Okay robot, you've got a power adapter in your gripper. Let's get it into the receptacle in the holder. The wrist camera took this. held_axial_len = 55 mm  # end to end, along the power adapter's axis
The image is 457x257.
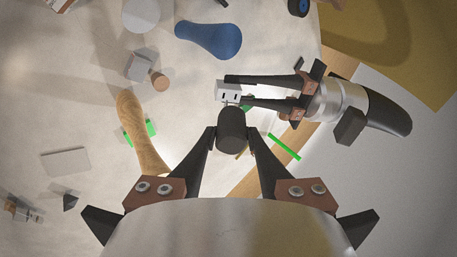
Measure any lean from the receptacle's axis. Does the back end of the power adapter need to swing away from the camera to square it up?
Yes
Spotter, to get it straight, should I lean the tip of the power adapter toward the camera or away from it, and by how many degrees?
Toward the camera, 5°
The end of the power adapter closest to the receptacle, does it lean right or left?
It leans right.
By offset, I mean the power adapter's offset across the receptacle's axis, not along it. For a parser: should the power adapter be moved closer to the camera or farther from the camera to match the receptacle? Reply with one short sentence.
It should be moved closer to the camera.
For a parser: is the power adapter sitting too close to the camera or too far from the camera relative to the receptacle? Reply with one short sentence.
It is too far from the camera.
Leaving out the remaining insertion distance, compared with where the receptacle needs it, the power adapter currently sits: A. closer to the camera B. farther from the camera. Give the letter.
B
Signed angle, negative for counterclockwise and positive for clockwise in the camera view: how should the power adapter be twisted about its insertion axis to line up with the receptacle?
-14°
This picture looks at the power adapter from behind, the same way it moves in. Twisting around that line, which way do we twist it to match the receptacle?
Counterclockwise.
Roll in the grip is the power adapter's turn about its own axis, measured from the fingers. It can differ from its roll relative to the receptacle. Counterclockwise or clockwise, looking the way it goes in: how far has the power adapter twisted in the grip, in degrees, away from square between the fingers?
clockwise, 26 degrees
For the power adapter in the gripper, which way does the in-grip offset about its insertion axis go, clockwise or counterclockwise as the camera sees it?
clockwise
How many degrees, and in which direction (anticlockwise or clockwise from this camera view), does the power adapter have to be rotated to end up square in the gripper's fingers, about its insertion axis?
26°, anticlockwise
